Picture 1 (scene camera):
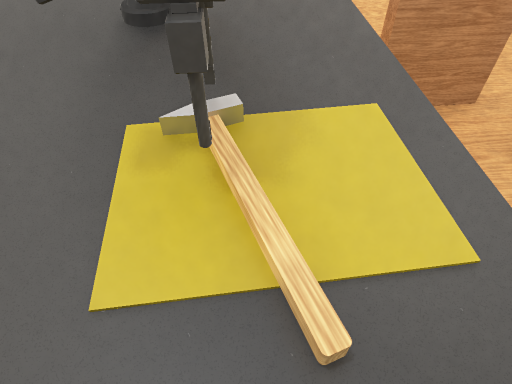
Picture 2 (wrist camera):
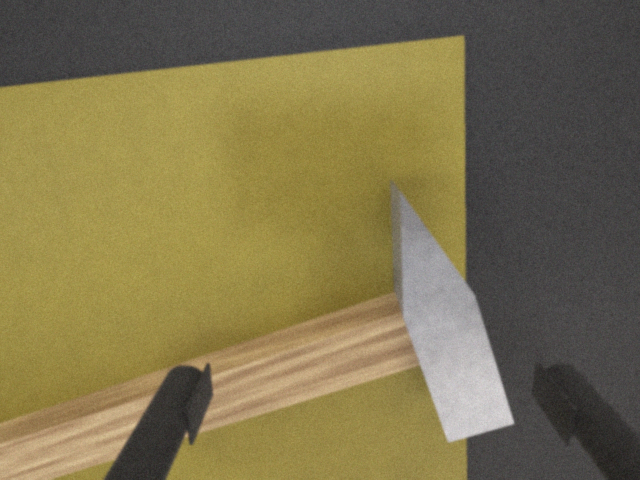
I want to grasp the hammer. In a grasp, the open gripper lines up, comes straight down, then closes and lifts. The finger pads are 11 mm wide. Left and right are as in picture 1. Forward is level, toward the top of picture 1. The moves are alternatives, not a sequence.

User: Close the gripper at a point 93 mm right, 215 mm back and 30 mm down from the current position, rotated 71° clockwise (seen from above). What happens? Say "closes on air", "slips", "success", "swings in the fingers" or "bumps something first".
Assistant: swings in the fingers

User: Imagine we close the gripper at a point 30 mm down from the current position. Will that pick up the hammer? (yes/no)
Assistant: yes

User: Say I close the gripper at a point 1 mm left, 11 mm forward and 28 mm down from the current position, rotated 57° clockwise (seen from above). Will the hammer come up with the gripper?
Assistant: Yes

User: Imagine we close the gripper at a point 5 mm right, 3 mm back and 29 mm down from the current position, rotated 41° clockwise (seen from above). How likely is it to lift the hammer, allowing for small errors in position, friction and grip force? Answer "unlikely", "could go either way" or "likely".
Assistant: unlikely

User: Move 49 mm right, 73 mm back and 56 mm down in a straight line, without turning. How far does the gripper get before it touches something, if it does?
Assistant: About 24 mm

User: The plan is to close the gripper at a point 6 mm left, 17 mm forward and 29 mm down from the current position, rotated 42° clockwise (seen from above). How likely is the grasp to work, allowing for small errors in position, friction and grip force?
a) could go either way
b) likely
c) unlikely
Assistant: b
